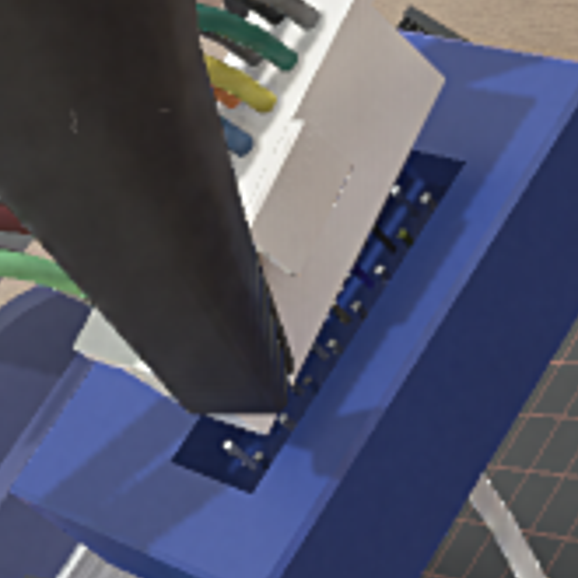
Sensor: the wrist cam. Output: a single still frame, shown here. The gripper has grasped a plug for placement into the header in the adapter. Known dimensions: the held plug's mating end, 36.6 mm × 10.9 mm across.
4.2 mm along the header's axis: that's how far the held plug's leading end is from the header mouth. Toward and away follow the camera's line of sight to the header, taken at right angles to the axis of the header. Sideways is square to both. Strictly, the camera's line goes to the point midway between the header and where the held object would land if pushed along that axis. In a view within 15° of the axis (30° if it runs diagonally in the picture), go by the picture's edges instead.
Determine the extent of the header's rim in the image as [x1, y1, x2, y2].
[169, 142, 466, 494]
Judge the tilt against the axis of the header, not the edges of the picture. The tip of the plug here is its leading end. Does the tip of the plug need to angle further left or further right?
Further left
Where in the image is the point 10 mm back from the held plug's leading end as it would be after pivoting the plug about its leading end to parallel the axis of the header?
(255, 177)
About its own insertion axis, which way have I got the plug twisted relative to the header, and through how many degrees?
Counterclockwise, through 2 degrees.
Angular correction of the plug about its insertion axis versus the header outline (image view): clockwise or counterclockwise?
clockwise
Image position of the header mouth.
(319, 310)
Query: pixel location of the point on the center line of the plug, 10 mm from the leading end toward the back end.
(248, 189)
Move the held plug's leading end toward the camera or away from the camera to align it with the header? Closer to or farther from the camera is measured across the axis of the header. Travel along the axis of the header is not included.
toward
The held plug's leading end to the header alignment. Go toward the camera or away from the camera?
toward
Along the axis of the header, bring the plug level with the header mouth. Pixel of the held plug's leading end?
(342, 271)
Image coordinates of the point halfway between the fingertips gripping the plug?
(261, 187)
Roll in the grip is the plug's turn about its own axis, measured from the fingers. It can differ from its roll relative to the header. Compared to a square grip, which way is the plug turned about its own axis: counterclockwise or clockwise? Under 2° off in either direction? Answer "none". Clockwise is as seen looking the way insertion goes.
clockwise
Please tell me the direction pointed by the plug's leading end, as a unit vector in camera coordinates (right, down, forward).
[0.46, 0.37, 0.80]
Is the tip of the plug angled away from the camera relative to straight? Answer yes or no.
yes
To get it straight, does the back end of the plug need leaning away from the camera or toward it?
Away from the camera
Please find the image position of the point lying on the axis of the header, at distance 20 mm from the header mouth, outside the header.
(189, 176)
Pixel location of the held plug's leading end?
(318, 245)
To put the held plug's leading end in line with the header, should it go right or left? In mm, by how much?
left, 4.0 mm
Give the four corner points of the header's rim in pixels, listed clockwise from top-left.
(380, 142), (466, 161), (251, 494), (169, 461)
